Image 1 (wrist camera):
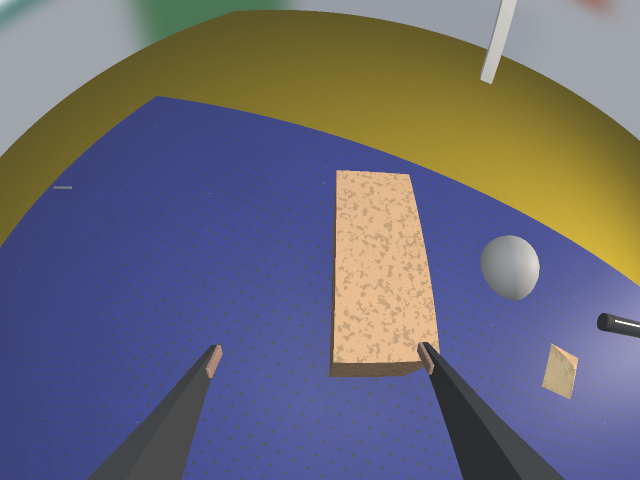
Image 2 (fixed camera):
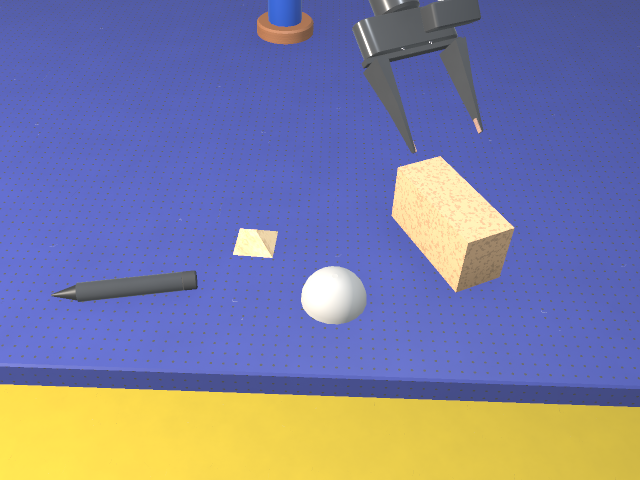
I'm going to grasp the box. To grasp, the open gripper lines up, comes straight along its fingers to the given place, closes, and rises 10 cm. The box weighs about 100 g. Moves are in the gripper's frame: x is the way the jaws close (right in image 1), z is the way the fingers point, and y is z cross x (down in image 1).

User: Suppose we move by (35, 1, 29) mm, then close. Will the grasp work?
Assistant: Yes.

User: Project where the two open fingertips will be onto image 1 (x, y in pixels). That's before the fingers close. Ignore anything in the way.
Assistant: (308, 317) and (460, 308)

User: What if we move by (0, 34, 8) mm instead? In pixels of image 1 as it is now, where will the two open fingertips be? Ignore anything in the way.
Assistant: (239, 392) and (400, 389)

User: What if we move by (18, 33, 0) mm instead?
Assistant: (272, 405) and (438, 394)

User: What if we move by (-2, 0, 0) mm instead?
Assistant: (218, 349) and (413, 346)

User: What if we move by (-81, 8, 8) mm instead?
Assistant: (98, 333) and (228, 351)
